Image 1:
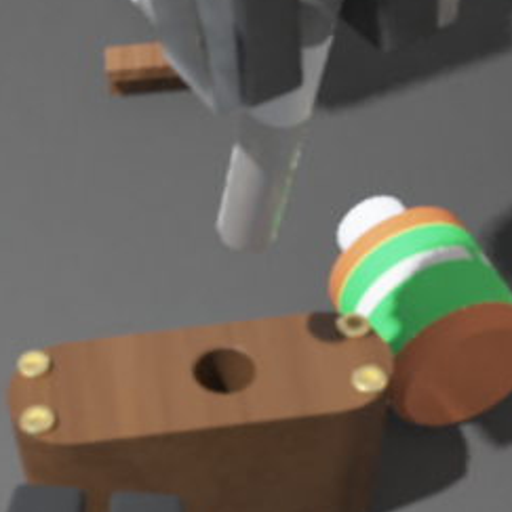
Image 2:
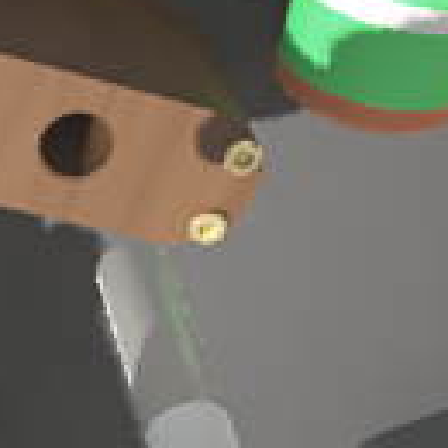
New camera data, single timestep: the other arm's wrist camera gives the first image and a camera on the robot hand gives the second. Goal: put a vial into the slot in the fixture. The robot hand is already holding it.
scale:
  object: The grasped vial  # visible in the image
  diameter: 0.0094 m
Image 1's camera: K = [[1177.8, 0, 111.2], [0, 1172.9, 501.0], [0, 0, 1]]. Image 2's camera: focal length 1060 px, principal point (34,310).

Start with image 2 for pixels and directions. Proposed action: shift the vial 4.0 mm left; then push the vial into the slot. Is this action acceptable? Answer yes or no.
No. Tilt the vial's back end 4.1° left and 9.3° closer to the camera, pivoting on its tip. Then make that move, and push it straight in.
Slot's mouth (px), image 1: (224,368)
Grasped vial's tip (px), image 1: (245,233)
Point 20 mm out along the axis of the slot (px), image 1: (224,289)
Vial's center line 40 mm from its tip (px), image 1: (298,23)
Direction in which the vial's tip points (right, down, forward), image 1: [-0.07, 0.50, 0.86]
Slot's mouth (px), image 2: (77,147)
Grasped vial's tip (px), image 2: (131,263)
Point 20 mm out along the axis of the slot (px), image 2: (91,221)
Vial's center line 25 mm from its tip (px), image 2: (183,417)
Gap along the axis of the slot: 30.6 mm
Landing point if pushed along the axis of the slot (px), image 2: (103,144)
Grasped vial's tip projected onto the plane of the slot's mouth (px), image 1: (243,359)
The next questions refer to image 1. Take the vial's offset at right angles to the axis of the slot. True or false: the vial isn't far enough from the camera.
False
